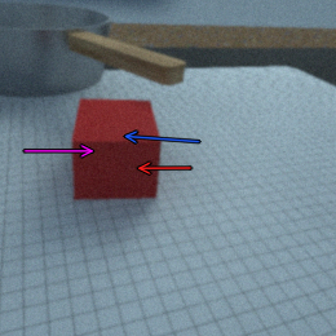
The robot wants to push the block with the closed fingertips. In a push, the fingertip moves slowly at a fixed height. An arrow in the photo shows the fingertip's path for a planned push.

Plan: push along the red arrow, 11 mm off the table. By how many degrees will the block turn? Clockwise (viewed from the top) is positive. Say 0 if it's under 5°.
20
